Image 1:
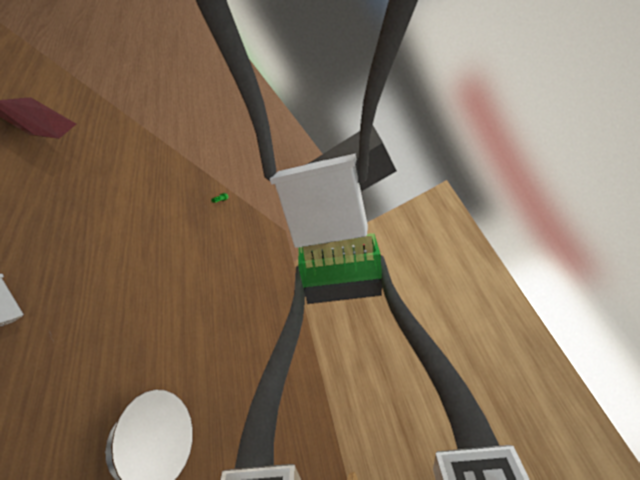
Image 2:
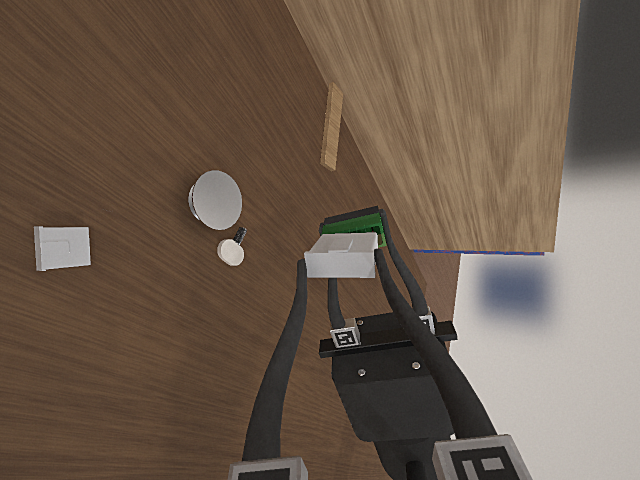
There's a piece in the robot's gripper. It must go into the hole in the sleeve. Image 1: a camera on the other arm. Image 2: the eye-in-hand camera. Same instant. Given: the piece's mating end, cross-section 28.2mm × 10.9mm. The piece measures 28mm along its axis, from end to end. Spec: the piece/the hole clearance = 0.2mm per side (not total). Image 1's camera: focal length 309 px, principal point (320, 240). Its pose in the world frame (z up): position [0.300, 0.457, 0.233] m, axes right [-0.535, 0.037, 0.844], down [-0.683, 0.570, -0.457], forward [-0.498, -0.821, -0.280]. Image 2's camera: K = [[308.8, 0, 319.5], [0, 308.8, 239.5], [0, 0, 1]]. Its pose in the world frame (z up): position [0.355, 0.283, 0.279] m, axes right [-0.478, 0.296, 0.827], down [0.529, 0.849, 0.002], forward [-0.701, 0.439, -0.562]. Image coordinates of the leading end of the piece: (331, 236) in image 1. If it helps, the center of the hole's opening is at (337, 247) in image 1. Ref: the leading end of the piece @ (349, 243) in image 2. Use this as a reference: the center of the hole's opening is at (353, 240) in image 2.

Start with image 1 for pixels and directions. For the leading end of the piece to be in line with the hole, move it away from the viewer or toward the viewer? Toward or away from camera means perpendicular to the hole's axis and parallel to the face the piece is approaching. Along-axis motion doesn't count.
toward

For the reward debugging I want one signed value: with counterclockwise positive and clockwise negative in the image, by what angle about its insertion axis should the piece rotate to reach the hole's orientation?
9°

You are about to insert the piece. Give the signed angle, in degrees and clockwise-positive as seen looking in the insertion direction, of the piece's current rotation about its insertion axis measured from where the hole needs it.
+9°

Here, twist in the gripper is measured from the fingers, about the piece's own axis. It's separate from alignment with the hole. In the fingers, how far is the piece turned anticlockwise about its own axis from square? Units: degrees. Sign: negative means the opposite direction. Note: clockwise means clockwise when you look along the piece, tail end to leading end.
-2

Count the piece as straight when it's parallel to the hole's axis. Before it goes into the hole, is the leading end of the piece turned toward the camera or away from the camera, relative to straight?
toward

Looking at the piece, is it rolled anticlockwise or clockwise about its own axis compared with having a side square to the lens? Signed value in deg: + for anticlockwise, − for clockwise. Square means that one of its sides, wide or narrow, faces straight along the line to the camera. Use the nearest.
-13
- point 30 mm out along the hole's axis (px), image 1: (328, 177)
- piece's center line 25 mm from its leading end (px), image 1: (315, 173)
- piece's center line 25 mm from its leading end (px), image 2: (340, 262)
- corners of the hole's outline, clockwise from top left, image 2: (324, 237), (378, 225), (383, 244), (330, 255)
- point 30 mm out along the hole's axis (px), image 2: (354, 274)
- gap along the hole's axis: 4.7 mm
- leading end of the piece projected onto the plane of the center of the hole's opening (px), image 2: (349, 238)
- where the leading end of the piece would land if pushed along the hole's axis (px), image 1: (332, 246)

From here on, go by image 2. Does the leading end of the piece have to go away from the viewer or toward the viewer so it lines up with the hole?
away

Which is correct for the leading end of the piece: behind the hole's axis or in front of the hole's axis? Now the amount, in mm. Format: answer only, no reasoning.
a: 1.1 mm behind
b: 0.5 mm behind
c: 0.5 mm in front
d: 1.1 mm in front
d
